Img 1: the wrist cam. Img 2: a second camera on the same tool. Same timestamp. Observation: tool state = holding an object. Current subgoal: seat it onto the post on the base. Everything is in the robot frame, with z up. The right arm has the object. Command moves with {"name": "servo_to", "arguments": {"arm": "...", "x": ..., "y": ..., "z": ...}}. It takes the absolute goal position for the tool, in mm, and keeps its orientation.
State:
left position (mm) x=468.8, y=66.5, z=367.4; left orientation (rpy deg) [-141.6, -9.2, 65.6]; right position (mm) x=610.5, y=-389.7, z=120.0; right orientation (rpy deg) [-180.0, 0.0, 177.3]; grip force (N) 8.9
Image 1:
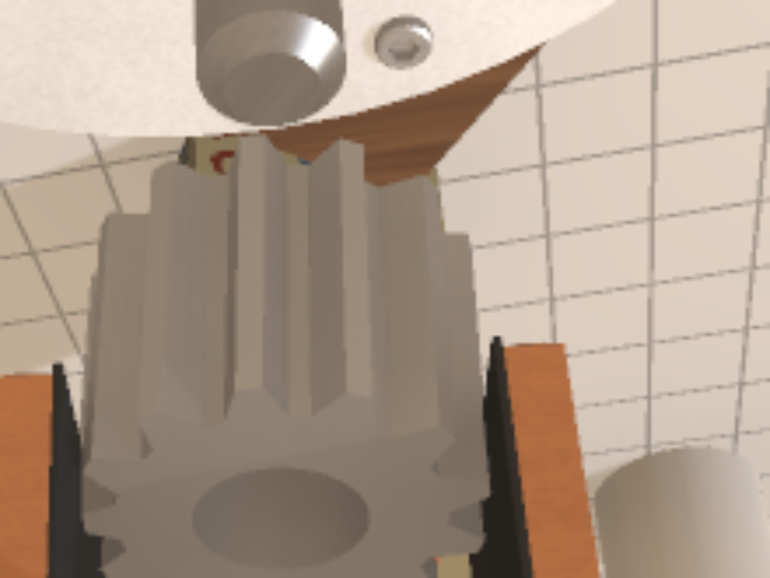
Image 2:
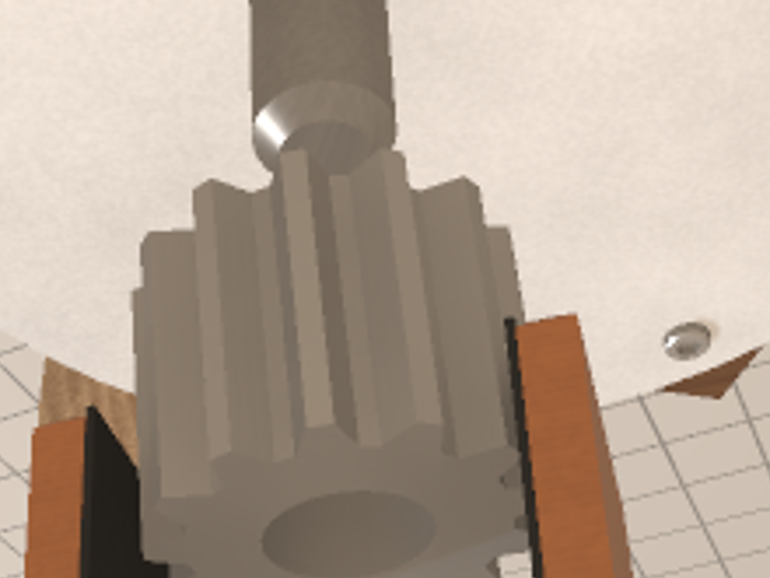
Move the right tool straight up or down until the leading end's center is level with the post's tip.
{"name": "servo_to", "arguments": {"arm": "right", "x": 610.5, "y": -389.7, "z": 105.0}}
